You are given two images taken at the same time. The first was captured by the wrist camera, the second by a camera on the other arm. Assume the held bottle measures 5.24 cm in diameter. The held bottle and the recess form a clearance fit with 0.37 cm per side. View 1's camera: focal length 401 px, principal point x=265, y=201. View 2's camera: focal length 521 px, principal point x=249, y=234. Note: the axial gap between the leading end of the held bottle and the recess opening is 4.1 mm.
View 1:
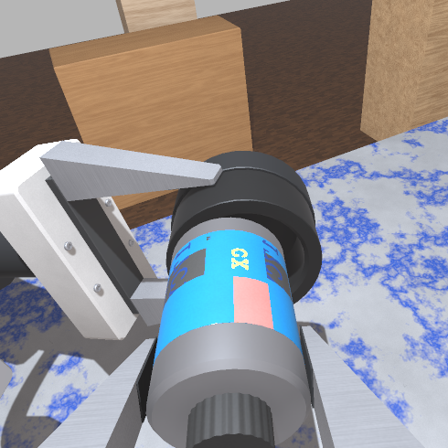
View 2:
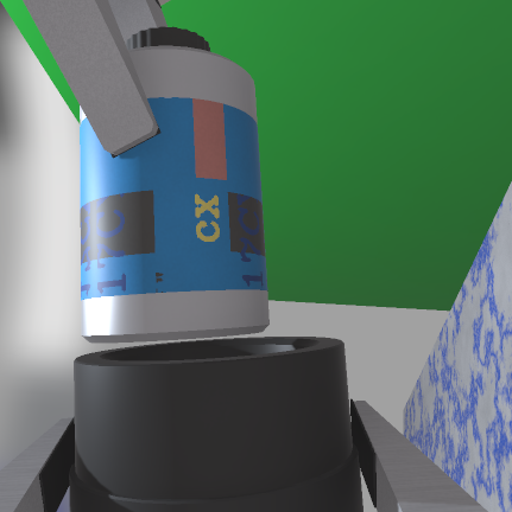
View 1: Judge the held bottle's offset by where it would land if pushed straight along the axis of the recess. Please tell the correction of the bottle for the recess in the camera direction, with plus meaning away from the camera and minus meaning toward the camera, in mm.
+7 mm
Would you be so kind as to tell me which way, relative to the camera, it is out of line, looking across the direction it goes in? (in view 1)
Toward the camera
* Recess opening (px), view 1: x=245, y=265
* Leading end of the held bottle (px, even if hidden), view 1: x=228, y=260
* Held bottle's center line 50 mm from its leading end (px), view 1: x=229, y=349
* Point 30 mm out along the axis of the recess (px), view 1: x=246, y=312
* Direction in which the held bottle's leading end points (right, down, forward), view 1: [-0.08, -0.53, 0.85]
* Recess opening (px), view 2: x=211, y=347
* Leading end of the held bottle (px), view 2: x=178, y=336
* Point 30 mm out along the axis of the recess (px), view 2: x=206, y=246
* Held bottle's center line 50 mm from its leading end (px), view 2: x=172, y=166
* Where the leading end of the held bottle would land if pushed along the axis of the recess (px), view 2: x=178, y=351
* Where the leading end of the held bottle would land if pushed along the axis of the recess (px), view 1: x=228, y=255
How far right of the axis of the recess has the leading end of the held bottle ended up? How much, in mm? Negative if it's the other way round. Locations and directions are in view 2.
-9
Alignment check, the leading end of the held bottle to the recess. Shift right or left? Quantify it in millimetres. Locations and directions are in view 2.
Right, 9 mm
